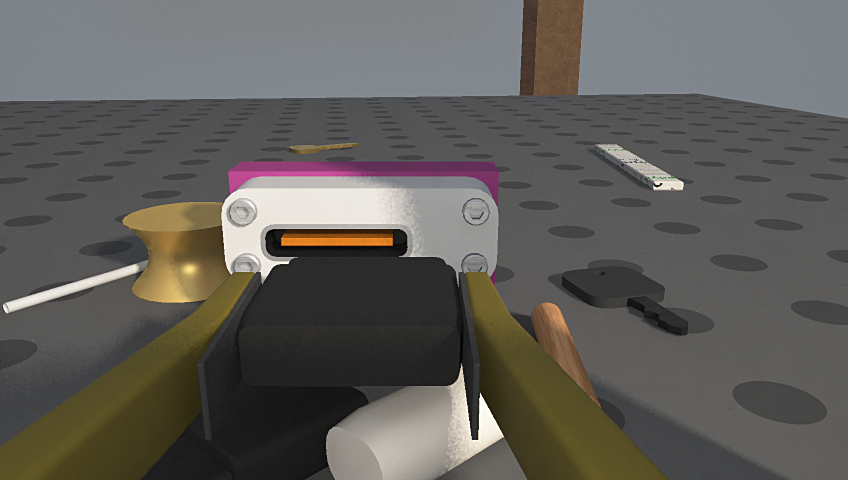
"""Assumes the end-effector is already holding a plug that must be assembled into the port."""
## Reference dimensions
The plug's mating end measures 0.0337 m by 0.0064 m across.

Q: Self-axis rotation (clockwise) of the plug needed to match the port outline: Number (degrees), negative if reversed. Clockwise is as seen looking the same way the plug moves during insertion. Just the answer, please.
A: 0.0
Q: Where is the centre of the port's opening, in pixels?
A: (336, 242)
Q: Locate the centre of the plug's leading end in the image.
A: (367, 271)
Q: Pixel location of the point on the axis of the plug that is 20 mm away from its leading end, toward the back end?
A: (360, 306)
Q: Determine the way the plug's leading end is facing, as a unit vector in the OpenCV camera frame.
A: [0.00, -0.29, 0.96]
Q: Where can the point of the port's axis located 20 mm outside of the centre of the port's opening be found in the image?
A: (326, 270)
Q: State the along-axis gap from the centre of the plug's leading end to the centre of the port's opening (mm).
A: 20
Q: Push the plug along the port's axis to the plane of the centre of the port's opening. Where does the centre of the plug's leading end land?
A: (373, 243)
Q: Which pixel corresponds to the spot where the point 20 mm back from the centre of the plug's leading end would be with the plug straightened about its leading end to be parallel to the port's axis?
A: (360, 306)
